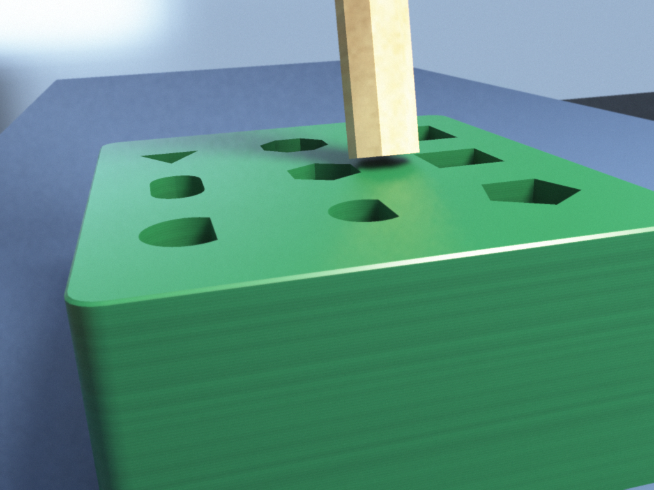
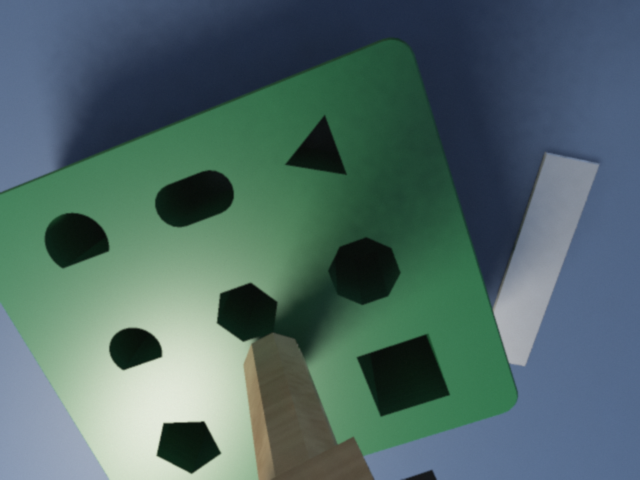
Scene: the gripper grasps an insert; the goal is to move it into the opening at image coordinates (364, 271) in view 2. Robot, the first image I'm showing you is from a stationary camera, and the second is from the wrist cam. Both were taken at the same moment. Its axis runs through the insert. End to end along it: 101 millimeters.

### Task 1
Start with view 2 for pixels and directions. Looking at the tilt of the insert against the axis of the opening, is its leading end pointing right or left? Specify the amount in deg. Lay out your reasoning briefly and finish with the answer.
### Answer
Leading end at x=274, y=361
50 mm back along its center line: x=299, y=457
If it were straight, that would be at x=254, y=474
The difference has a component of 44.3 px right
At about 4.28 px/mm, that's 44.3 / 4.28 = 10.4 mm
Its tail end leans asin(10.4 / 50) = 12° that way, so its leading end points left
So: 12° left

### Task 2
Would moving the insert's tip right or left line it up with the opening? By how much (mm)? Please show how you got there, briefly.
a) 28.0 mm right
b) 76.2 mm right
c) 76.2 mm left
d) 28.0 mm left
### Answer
Leading end at x=274, y=361, opening at x=364, y=271
Gap along the axis ≈ 2.2 mm
Pushed straight in, it lands at x=274, y=357
Its miss has a component of 87.4 px left
Scale that way ≈ 3.12 px/mm
Offset = 87.4 / 3.12 = 28.0 mm
So: a

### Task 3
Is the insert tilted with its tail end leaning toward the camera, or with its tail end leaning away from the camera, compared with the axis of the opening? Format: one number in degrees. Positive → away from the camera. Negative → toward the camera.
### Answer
-5

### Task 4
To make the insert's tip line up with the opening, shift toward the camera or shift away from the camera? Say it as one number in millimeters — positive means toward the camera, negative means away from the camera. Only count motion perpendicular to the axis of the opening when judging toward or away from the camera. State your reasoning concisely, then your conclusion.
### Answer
View 2: leading end at x=274, y=361, opening at x=364, y=271
View 1: leading end at x=383, y=155, opening at x=293, y=145
Let g be the gap along the axis, d the offset away from view 2's camera, and s the offset to the right in view 2
s ≈ -28.0 mm
In view 2 it looks 22.8 mm out along the axis: 0.37 g + 0.9 d + 0.22 s = 22.8
In view 1 it looks -4.3 mm out along the axis: 0.98 g - 0.04 d + 0.19 s = -4.3
Solving: g = 2.3 mm, d = 31.2 mm
So: 31.2
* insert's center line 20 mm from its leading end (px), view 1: x=377, y=83
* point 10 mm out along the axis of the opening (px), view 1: x=291, y=114
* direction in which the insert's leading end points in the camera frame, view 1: [0.09, 0.99, 0.12]
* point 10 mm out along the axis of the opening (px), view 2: x=366, y=284
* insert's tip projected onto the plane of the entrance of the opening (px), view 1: x=384, y=163

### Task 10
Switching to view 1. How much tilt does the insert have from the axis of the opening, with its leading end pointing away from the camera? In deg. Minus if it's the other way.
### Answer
-12

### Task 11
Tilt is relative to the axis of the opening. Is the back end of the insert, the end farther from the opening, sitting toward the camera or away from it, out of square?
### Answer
Away from it
